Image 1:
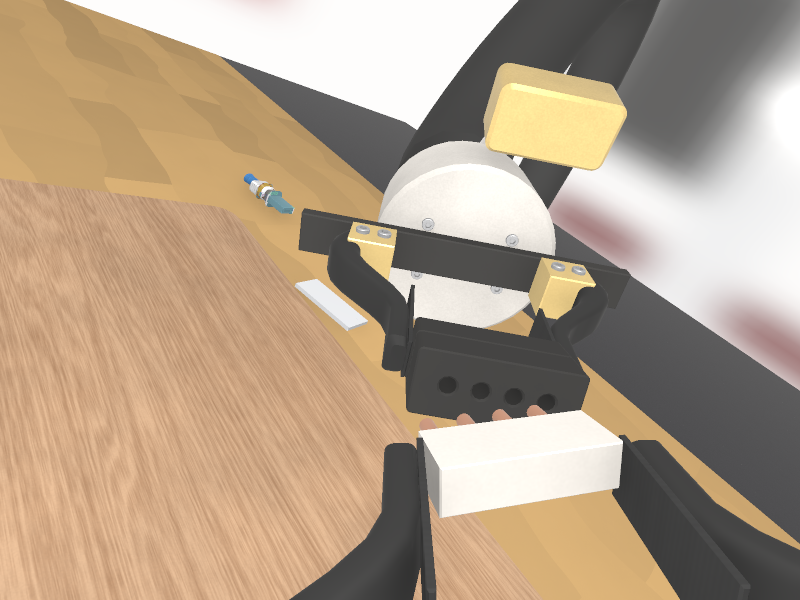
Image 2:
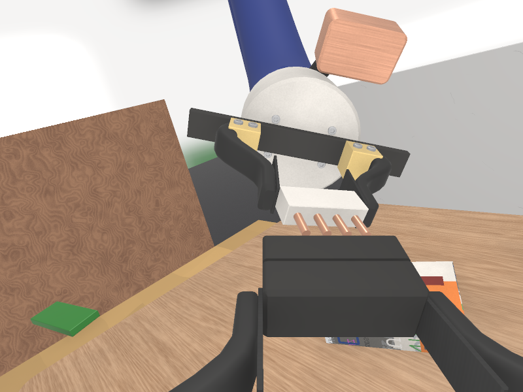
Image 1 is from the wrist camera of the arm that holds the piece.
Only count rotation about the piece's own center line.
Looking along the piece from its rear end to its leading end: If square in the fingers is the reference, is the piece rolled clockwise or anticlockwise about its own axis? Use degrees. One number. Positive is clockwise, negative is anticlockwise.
0
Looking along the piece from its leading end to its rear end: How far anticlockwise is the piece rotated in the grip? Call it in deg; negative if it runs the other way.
0
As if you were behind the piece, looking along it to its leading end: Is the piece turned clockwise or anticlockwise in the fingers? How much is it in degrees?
0°
